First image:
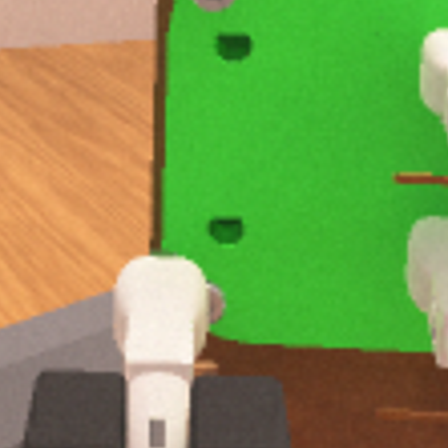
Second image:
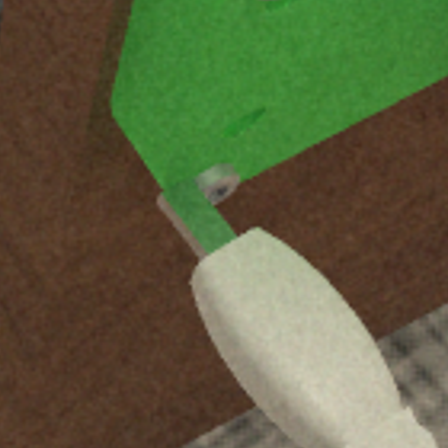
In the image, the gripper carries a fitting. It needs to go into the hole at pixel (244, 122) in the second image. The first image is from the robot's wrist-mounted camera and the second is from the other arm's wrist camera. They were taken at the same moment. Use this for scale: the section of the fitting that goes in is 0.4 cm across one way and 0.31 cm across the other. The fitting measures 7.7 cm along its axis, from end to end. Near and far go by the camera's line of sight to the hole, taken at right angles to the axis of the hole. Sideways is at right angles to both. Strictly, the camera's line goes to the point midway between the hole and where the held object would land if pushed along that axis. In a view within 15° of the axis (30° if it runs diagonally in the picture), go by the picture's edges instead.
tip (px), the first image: (162, 258)
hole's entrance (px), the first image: (226, 228)
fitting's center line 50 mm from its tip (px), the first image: (157, 420)
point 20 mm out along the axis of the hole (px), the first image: (220, 282)
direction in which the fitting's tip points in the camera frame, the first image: [0.02, -0.27, 0.96]
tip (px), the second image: (173, 189)
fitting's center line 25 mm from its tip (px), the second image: (342, 406)
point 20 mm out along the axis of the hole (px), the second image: (369, 299)
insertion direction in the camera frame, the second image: [-0.47, -0.78, 0.42]
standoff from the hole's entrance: 1 mm
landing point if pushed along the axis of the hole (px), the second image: (166, 178)
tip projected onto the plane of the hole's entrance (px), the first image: (163, 255)
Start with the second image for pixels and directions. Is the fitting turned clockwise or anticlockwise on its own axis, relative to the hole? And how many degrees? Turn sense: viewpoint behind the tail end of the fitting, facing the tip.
Unclear from this view: probably between 23 degrees clockwise and 9 degrees anticlockwise. I'd look again from closer, or from another side.
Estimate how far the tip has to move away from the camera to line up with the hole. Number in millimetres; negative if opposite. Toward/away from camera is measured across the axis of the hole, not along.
-1
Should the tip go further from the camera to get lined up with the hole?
no
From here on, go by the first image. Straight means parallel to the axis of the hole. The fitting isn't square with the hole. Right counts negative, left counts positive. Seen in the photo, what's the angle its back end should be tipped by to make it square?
3°
